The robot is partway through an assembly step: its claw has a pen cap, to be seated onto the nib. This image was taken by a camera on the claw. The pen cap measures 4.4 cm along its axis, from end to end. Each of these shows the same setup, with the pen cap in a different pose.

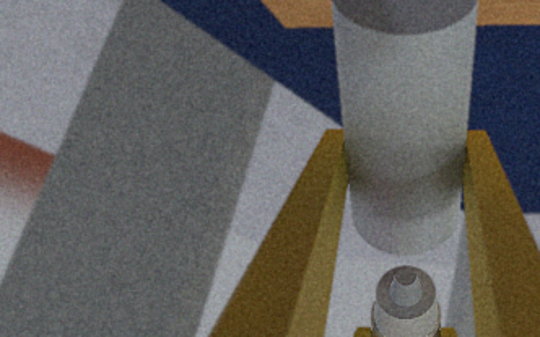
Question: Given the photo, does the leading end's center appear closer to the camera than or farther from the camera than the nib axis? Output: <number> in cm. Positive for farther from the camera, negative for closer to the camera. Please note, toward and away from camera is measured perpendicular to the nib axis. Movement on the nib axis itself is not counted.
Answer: 0.00

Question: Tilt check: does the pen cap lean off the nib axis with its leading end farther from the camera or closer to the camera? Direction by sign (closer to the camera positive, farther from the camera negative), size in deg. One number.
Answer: 0

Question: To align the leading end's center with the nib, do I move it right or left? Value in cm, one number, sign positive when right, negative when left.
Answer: 0.00

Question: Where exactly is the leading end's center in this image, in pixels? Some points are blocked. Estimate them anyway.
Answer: [405, 210]

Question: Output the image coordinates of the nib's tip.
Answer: [405, 276]

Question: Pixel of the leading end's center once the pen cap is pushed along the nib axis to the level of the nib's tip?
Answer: [405, 276]

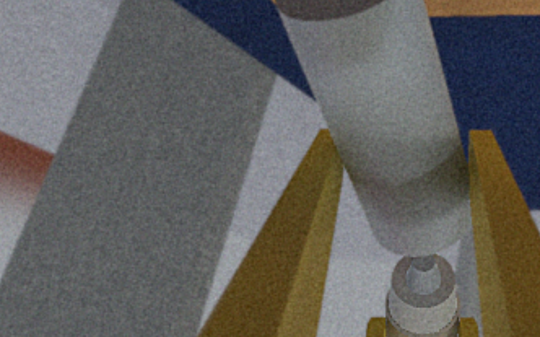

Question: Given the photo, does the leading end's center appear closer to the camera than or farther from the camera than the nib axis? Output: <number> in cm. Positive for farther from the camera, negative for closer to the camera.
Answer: 0.19

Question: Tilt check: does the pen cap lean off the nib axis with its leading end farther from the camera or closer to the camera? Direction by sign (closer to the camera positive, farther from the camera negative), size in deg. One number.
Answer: 5

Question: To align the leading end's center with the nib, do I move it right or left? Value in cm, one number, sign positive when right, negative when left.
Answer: 0.02

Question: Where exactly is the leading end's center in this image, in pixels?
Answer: [423, 213]

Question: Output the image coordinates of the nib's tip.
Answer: [423, 261]

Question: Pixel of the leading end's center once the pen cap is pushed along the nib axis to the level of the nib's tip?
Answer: [422, 252]
